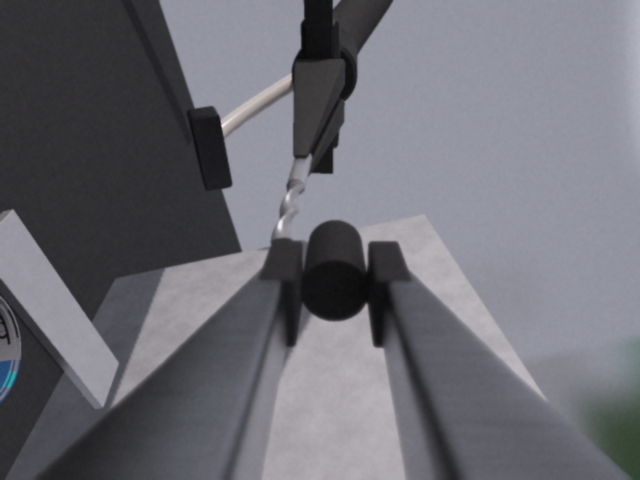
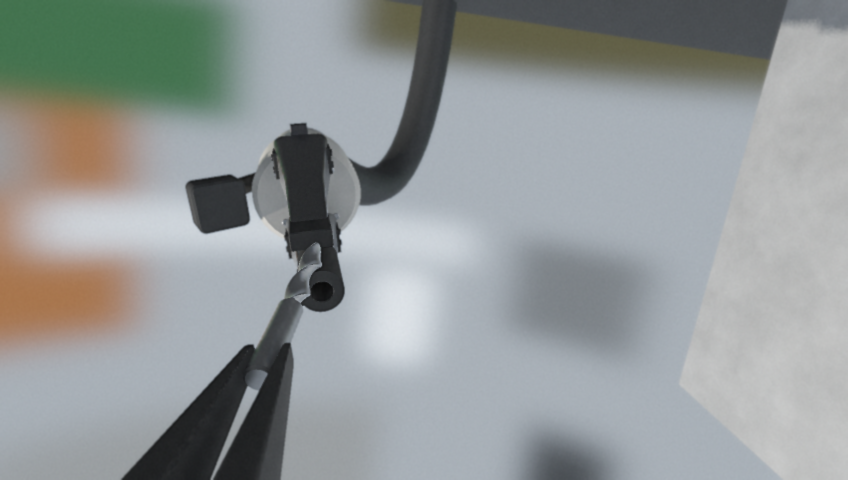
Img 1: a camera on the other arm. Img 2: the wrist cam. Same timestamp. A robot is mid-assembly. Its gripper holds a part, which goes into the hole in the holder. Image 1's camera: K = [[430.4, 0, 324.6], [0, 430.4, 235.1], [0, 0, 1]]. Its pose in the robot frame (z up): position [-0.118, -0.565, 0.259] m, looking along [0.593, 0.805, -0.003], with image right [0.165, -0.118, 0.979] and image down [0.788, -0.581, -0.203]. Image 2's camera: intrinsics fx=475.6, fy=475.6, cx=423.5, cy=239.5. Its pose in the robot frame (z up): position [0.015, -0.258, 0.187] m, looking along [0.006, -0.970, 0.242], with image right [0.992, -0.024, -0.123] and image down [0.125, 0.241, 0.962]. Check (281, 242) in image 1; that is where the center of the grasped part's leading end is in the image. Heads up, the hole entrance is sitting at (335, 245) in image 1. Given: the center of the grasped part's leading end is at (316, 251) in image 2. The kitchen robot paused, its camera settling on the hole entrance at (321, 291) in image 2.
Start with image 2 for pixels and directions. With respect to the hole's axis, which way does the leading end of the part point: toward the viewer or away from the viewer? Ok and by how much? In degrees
toward, 3°

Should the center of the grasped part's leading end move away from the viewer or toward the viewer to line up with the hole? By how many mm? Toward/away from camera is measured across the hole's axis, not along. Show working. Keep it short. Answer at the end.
Image 2: leading end at (316, 251), hole at (321, 291)
Image 1: leading end at (281, 242), hole at (335, 245)
Let g be the gap along the axis, d the offset away from image 2's camera, and s the offset to the right in image 2
s ≈ -0.5 mm
In image 2 it looks -16.1 mm out along the axis: 0.45 g + 0.89 d = -16.1
In image 1 it looks -19.2 mm across the axis (right is positive): 1.0 d + 0.01 s = -19.2
Solving: g = 2.2 mm, d = -19.2 mm
=> away, 19.2 mm

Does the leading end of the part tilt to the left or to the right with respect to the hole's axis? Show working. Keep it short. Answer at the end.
Leading end at (316, 251)
50 mm back along its center line: (283, 323)
If it were straight, that would be at (323, 313)
The difference has a component of 40.5 px to the left
At about 3.43 px/mm, that's 40.5 / 3.43 = 11.8 mm
Its tail end leans asin(11.8 / 50) = 14° that way, so its leading end points to the right
=> right

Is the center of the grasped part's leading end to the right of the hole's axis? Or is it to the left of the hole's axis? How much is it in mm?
left, 0.5 mm
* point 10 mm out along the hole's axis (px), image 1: (335, 235)
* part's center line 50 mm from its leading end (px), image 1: (297, 179)
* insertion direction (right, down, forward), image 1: [-0.02, 0.35, -0.94]
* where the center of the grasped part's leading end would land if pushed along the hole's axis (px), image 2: (315, 249)
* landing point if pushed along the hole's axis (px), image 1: (280, 244)
